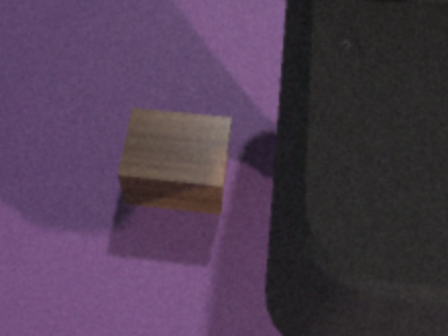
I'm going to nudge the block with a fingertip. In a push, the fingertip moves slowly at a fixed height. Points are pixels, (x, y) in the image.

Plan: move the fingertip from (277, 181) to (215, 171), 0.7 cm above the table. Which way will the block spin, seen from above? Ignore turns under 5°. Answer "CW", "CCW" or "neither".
neither
